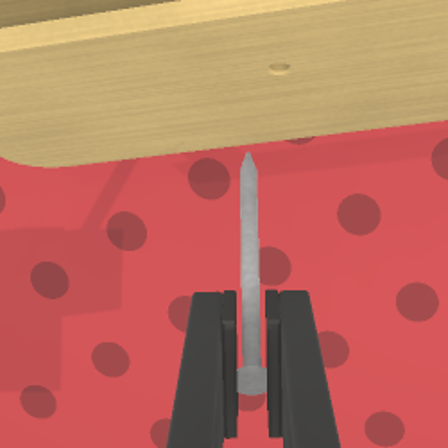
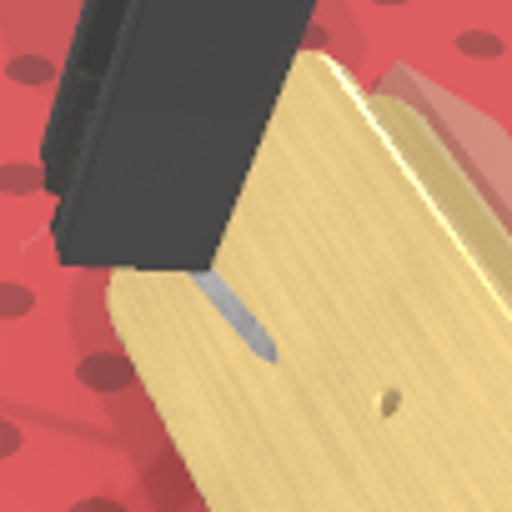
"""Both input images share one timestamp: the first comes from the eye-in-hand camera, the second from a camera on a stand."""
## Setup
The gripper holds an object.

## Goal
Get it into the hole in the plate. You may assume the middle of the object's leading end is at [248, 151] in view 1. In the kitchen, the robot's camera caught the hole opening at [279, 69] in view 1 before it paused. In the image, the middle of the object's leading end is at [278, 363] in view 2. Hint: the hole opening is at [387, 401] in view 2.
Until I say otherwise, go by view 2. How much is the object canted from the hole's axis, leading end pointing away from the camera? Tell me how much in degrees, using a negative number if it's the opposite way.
+13
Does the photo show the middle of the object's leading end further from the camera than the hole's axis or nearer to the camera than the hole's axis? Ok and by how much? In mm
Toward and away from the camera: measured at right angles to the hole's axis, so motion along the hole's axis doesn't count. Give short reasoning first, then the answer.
View 2: leading end at [278, 363], hole at [387, 401]
View 1: leading end at [248, 151], hole at [279, 69]
Let g be the gap along the axis, d the offset away from view 2's camera, and s the offset downward in view 2
s ≈ 1.1 mm
In view 2 it looks 10.9 mm out along the axis: 0.73 g + 0.68 d = 10.9
In view 1 it looks -4.3 mm across the axis (right is positive): -0.79 d + 0.61 s = -4.3
Solving: g = 9.1 mm, d = 6.3 mm
Final answer: 6.3 mm further
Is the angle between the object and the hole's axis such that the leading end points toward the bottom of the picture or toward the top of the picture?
Down
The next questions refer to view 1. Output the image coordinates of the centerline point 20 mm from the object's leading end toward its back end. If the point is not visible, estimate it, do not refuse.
[250, 277]
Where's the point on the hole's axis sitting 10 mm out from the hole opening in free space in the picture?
[281, 143]
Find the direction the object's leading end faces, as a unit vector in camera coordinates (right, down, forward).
[-0.02, -0.85, 0.53]
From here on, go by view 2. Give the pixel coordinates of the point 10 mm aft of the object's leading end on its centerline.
[234, 310]
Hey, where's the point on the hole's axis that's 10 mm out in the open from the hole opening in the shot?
[316, 368]
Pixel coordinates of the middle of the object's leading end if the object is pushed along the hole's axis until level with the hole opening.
[342, 393]
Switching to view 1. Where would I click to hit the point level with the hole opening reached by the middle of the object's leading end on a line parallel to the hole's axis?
[247, 86]
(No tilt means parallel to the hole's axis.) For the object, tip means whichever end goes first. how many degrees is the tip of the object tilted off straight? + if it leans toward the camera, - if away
-20°
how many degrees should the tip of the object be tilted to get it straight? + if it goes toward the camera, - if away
+20°
